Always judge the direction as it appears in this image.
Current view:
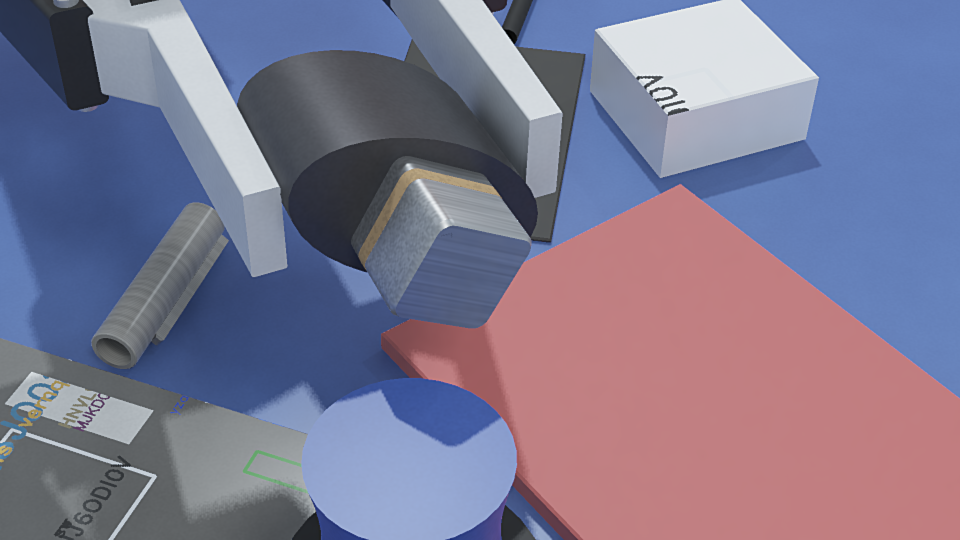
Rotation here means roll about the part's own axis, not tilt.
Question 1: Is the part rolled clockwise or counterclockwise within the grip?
clockwise
